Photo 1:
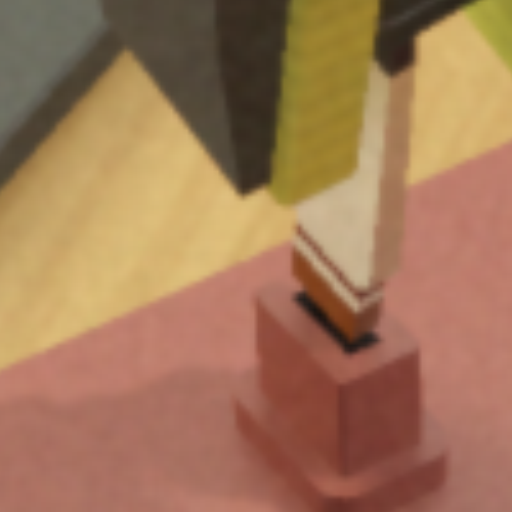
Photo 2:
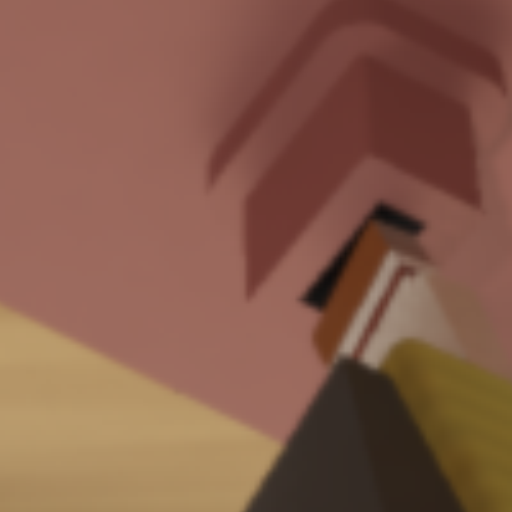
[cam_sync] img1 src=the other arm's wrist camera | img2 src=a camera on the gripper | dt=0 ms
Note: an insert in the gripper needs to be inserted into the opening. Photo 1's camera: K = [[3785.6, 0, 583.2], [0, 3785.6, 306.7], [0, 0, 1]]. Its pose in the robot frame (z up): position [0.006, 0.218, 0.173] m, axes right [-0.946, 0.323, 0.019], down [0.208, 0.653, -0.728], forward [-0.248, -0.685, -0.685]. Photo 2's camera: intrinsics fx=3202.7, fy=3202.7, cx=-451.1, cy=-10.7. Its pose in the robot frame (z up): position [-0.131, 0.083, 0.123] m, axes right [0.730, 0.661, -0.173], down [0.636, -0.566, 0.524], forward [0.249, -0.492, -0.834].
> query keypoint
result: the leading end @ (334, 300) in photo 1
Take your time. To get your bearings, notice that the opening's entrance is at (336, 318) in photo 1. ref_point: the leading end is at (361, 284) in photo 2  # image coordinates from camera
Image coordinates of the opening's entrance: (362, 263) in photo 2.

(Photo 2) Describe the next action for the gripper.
Swing the insert's tail end 12° left and 11° farther from the camera, pivoting on its leading end. Twist it 5° clockwise, as seen from its tail end. Then slide it straight in.
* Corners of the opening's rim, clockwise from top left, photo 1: (290, 296), (324, 280), (382, 341), (348, 356)
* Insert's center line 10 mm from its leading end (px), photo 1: (344, 226)
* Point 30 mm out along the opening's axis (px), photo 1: (325, 3)
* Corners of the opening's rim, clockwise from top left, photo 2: (379, 200), (428, 224), (345, 324), (297, 301)
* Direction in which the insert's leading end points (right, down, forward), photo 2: [0.00, -0.34, 0.94]
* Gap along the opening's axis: 0.2 cm
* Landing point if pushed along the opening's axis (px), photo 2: (360, 266)
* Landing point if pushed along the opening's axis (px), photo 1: (335, 316)
